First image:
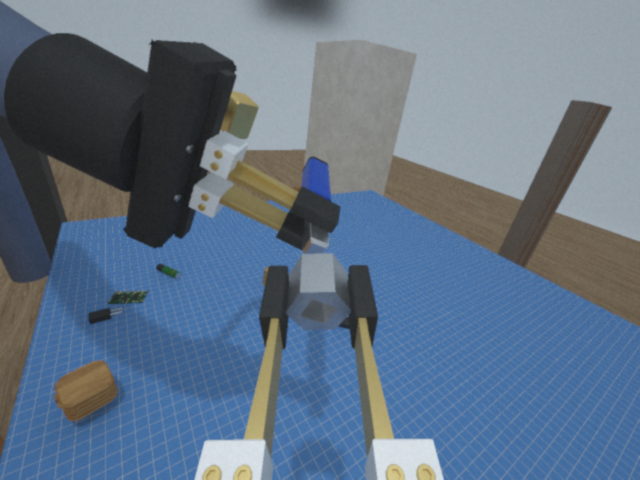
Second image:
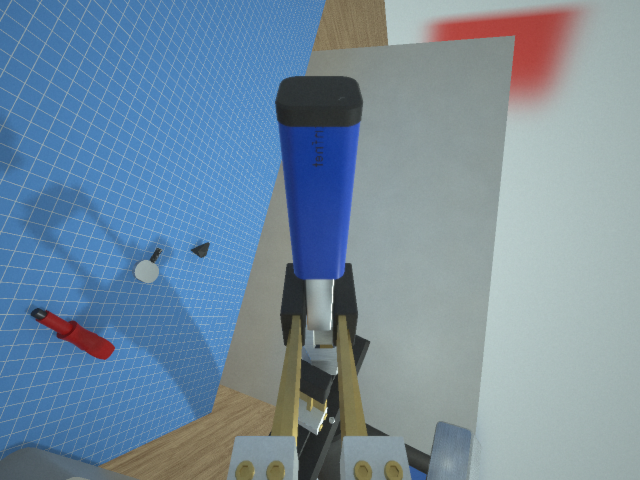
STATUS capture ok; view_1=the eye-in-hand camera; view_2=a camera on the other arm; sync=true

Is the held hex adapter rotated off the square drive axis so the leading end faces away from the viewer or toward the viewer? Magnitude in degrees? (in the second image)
0 degrees
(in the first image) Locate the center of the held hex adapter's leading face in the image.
(318, 272)
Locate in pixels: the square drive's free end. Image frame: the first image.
(315, 250)
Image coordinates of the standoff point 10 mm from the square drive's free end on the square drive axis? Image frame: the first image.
(315, 261)
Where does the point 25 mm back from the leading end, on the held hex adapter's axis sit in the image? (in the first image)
(318, 310)
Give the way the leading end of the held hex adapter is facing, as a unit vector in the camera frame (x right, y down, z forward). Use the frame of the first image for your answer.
[-0.01, -0.59, 0.81]
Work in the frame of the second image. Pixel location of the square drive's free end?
(319, 320)
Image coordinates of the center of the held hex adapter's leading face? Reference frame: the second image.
(323, 337)
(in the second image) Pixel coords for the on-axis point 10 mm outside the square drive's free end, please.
(319, 329)
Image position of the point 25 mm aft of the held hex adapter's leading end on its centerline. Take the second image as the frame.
(323, 353)
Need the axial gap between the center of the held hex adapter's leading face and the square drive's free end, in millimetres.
21.3 mm
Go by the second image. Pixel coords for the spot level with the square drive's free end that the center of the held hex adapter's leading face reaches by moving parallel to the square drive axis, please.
(324, 320)
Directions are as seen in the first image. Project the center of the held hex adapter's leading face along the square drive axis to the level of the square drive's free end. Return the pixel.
(317, 247)
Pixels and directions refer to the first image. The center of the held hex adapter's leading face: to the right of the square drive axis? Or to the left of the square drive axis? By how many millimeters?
Right, 1.3 mm
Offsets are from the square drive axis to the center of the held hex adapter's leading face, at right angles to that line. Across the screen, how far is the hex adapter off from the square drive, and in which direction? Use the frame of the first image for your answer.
1.3 mm to the right
